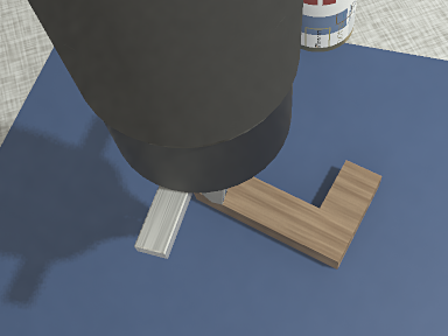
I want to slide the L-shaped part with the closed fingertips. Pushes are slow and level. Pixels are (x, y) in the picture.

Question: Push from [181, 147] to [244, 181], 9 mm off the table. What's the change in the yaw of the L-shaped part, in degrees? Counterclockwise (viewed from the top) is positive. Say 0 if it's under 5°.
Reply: 0
